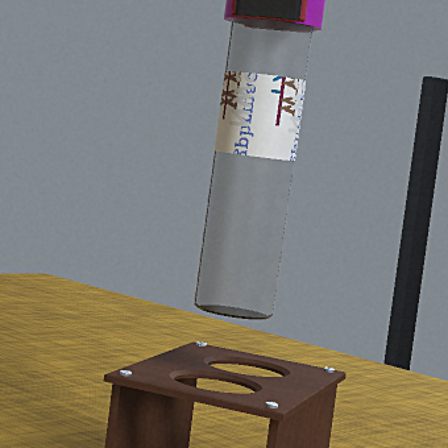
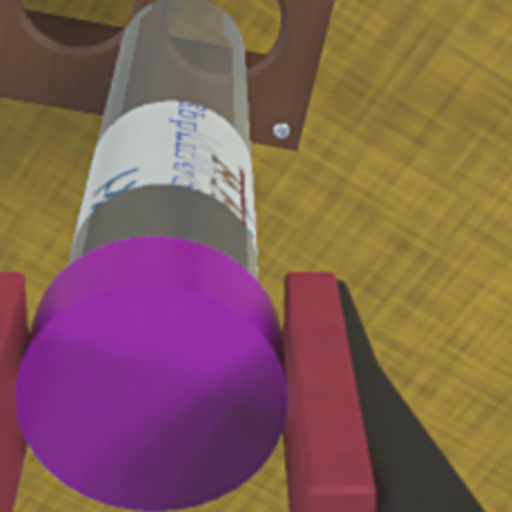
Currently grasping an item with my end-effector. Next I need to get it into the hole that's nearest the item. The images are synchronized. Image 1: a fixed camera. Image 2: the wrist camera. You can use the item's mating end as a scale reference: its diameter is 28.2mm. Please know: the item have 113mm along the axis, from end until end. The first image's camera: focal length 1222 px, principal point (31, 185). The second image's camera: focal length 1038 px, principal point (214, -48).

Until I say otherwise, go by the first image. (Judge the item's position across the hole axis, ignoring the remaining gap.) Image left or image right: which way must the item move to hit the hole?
Image left

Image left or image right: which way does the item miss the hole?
Image right

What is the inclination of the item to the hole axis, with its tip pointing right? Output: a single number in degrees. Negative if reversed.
-0.5

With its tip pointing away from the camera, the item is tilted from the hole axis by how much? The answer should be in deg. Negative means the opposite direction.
-0.3

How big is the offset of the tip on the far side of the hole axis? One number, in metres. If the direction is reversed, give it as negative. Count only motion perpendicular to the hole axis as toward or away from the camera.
+0.0093

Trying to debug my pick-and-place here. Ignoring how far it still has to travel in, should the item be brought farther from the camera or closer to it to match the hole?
Closer
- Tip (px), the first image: (233, 312)
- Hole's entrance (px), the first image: (215, 381)
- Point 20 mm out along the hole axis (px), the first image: (222, 324)
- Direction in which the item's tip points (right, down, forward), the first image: [-0.12, 0.99, 0.06]
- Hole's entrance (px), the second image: (223, 23)
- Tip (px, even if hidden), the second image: (182, 52)
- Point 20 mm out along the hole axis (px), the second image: (224, 55)
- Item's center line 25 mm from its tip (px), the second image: (178, 99)
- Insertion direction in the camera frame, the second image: [0.00, -0.30, 0.95]
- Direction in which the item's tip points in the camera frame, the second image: [0.01, -0.29, 0.96]
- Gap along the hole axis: 0.0235 m
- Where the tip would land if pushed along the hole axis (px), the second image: (185, 15)
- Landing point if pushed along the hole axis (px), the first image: (224, 377)
